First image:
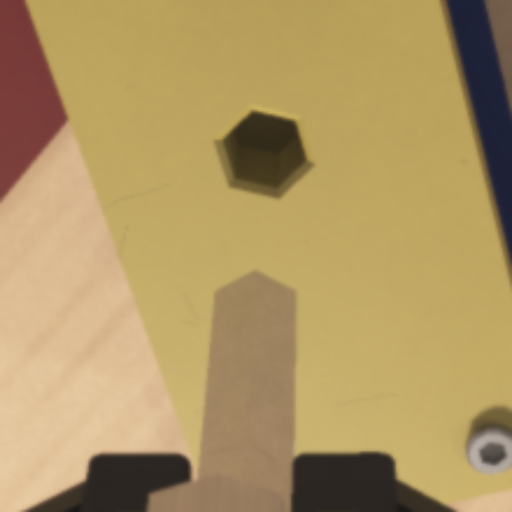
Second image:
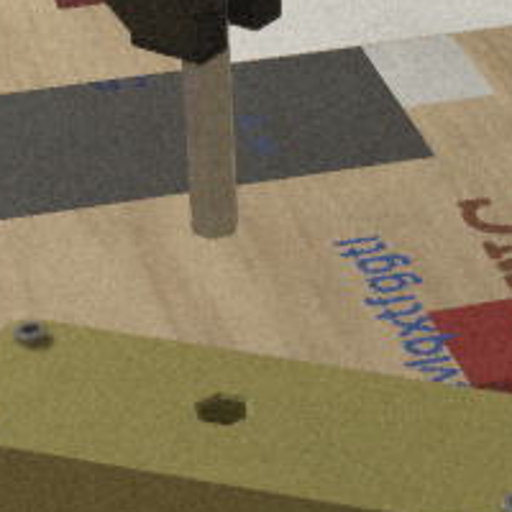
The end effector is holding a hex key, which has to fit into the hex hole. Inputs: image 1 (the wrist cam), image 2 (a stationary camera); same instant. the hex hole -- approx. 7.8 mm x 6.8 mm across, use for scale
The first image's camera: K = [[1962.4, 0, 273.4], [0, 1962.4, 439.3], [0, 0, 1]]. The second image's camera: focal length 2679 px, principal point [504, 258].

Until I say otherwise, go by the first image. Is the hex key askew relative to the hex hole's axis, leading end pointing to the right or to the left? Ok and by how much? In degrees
0.0 degrees
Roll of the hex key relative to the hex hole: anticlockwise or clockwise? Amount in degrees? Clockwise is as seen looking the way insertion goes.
clockwise, 15.1 degrees
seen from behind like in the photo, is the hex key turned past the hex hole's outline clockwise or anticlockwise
clockwise
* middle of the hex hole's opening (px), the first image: [264, 152]
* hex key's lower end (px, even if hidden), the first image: [256, 308]
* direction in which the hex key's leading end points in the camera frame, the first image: [0.02, -0.52, 0.85]
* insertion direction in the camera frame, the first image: [0.02, -0.52, 0.85]
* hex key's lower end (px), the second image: [215, 229]
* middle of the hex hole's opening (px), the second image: [223, 408]
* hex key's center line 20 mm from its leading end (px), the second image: [208, 101]
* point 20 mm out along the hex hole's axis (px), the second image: [217, 289]
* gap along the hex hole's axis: 30 mm
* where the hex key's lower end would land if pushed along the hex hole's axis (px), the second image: [224, 408]
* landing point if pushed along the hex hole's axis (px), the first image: [264, 151]
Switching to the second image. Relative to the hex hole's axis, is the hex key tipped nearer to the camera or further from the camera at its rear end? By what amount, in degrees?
0.0 degrees
